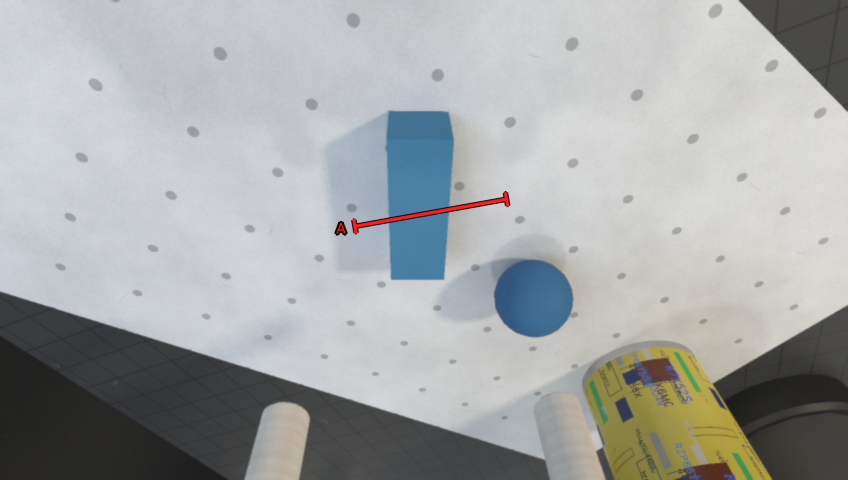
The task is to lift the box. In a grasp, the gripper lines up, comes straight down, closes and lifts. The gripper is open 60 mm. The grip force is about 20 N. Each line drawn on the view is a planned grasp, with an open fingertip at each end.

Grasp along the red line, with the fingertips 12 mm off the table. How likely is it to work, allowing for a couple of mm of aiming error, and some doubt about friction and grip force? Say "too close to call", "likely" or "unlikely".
likely
